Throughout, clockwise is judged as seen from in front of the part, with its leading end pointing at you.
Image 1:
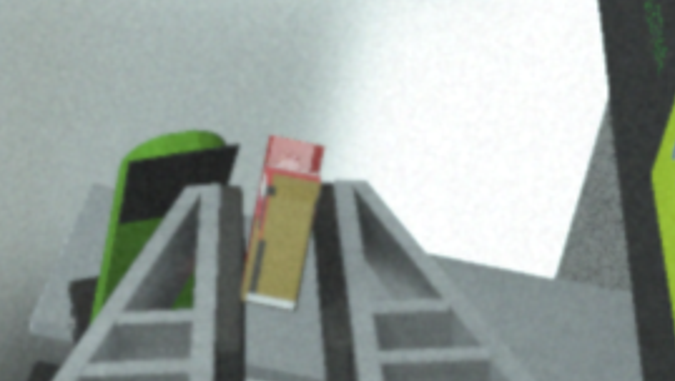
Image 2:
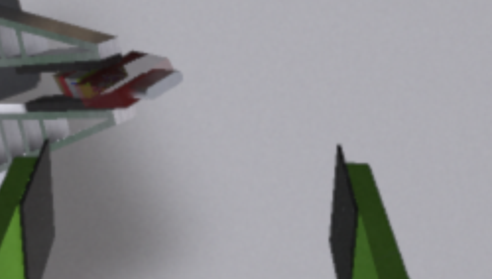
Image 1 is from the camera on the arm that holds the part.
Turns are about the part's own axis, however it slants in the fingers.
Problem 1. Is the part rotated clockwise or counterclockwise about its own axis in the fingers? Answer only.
Counterclockwise

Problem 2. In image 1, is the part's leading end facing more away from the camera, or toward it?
Away
